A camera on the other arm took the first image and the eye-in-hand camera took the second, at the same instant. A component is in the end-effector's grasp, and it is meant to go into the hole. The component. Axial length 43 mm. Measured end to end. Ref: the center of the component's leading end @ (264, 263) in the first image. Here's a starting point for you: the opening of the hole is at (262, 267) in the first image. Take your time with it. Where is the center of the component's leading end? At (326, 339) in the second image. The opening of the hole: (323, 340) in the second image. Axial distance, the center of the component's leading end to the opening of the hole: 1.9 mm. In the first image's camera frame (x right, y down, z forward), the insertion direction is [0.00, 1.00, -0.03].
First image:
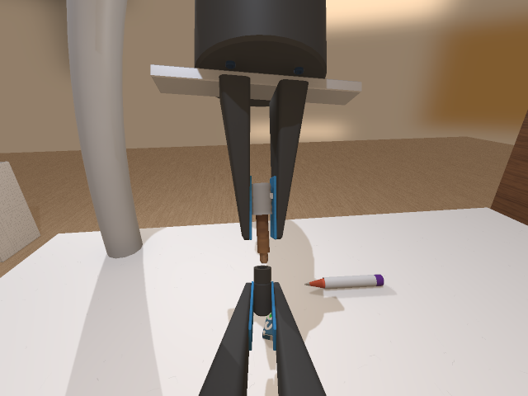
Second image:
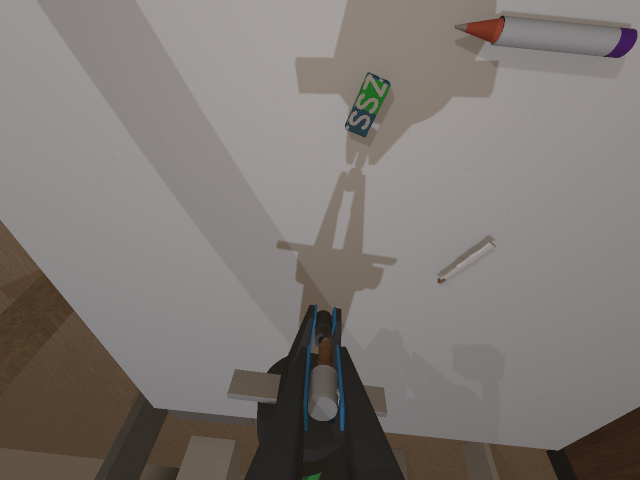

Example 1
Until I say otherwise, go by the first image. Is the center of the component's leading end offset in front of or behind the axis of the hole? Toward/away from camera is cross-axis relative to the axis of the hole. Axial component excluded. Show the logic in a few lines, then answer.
The first image: tip at (264, 263), hole at (262, 267)
The second image: tip at (326, 339), hole at (323, 340)
Let g be the gap along the axis, d the offset away from the first image's camera, and s the offset to the right in the first image
s ≈ 1.0 mm
In the first image it looks 2.4 mm out along the axis: 0.97 g + 0.25 d = 2.4
In the second image it looks -0.4 mm out along the axis: 0.57 g - 0.81 d + 0.13 s = -0.4
Solving: g = 2.0 mm, d = 2.0 mm
Final answer: behind
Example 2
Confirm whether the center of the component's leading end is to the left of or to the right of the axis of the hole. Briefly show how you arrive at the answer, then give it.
Tip at (264, 263), hole at (262, 267)
Gap along the axis ≈ 1.9 mm
Pushed straight in, it lands at (264, 266)
Its miss has a component of 1.9 px to the right
Scale that way ≈ 1.87 px/mm
Offset = 1.9 / 1.87 = 1.0 mm
Final answer: right
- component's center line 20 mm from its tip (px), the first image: (262, 225)
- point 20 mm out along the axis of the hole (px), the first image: (262, 229)
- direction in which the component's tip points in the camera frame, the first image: [0.05, 1.00, -0.03]
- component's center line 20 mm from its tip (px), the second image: (324, 366)
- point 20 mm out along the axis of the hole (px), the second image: (323, 367)
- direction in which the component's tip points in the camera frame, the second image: [0.05, -0.26, 0.96]
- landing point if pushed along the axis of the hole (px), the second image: (326, 337)
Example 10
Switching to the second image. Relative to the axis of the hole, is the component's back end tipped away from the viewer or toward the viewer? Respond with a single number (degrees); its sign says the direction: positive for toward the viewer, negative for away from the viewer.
1
